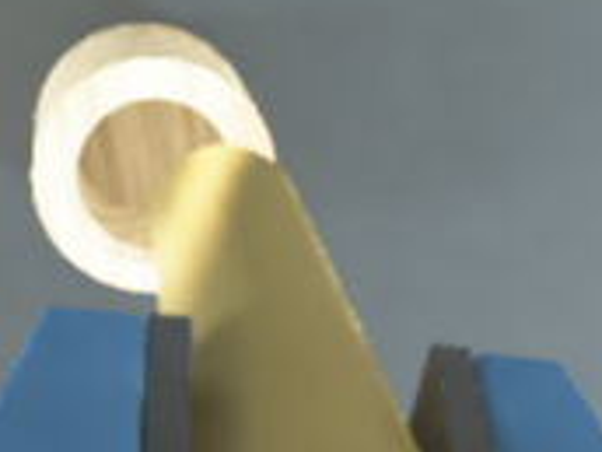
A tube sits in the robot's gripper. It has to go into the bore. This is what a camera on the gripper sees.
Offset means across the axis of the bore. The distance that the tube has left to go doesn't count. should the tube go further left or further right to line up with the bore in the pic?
further left

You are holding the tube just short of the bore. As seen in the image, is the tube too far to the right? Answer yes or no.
Yes

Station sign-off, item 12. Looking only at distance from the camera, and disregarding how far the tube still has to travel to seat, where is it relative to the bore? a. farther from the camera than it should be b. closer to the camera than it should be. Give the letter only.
a

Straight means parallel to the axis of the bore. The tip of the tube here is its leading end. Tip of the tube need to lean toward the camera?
Yes
